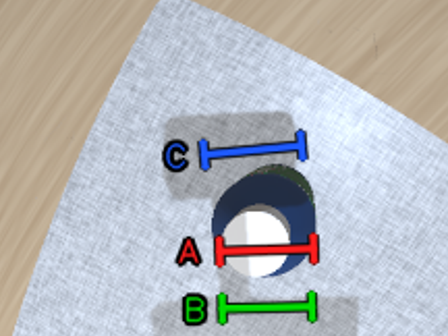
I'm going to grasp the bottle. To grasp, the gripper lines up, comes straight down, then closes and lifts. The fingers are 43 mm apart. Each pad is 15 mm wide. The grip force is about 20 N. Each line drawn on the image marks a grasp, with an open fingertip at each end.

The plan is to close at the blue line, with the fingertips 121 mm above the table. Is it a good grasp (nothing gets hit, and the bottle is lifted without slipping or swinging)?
No
